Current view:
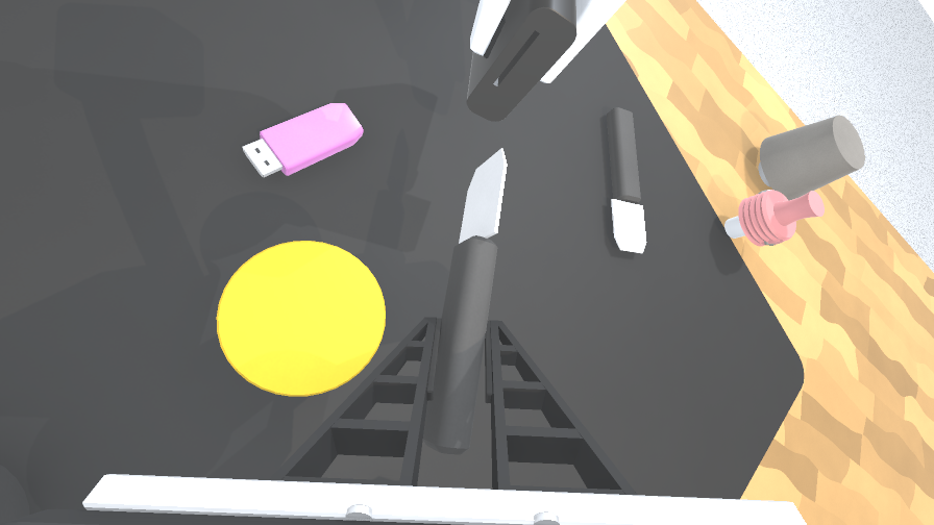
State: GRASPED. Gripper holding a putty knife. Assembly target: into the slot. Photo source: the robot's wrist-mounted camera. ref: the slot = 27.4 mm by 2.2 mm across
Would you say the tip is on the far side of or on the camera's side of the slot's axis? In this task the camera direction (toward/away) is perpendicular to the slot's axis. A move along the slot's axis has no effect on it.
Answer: Far side
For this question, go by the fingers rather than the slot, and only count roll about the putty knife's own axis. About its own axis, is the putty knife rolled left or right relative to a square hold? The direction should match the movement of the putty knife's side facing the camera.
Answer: Right
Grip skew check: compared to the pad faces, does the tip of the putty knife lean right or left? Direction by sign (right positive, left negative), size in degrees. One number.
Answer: 6
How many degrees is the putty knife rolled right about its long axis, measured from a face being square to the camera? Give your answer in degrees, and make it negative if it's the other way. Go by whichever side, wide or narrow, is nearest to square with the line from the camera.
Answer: 26
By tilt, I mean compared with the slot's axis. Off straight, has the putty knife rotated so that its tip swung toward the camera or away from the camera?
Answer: Toward the camera
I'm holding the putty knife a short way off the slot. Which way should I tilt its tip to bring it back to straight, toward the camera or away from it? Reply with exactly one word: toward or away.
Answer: away
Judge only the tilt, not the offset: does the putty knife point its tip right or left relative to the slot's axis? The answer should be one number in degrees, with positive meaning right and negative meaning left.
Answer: 3
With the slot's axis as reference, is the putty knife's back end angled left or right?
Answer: Left
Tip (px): (488, 159)
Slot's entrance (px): (514, 60)
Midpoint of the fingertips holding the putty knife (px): (463, 323)
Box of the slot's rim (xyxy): [493, 30, 539, 86]
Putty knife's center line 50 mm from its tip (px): (468, 290)
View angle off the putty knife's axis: 58 degrees
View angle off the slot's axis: 39 degrees
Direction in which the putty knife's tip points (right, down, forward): [0.15, -0.95, 0.28]
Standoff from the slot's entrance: 37.4 mm
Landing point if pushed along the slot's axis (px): (495, 85)
